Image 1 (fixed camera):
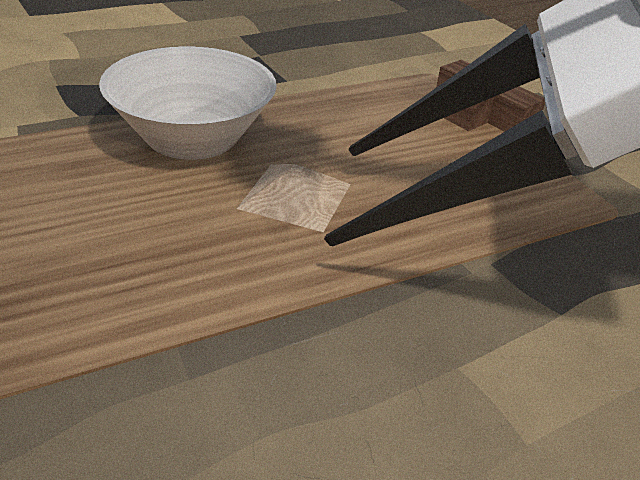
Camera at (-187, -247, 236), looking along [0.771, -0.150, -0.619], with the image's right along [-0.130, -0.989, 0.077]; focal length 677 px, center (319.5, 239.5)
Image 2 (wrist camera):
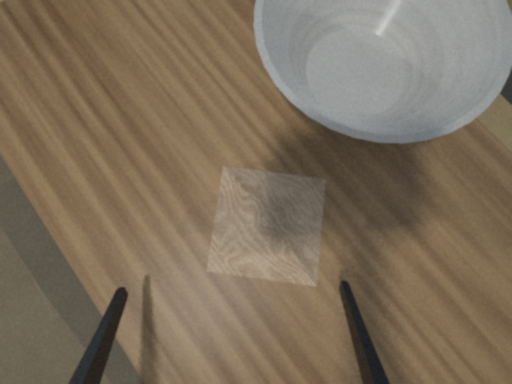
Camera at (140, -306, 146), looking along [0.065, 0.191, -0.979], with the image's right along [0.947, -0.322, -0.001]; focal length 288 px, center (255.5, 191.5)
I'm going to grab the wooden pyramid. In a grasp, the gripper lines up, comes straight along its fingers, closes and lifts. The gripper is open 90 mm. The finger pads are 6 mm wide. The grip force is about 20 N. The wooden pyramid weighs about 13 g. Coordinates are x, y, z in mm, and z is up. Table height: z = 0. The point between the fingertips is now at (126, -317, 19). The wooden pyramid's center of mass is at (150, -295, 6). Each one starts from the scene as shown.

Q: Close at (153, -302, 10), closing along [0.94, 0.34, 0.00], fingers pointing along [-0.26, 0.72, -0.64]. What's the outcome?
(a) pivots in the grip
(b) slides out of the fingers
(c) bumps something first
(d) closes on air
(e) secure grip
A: b

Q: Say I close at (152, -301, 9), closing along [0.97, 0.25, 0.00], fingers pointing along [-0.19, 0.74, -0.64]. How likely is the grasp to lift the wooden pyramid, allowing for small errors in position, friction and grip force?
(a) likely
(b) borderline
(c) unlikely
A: c
